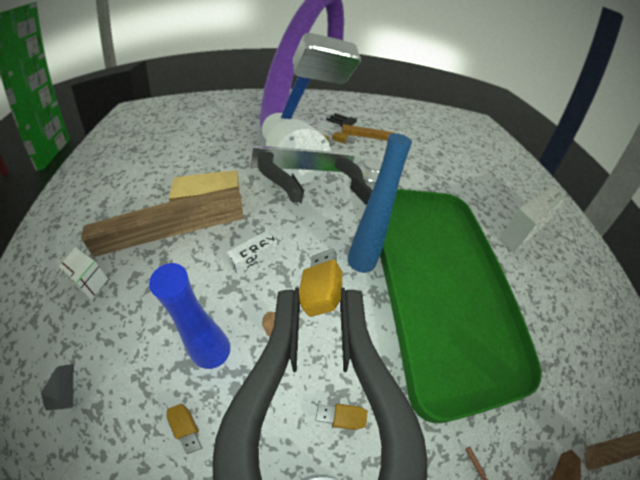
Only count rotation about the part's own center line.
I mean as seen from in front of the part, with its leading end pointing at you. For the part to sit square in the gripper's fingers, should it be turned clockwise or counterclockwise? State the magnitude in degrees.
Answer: Counterclockwise, 29°
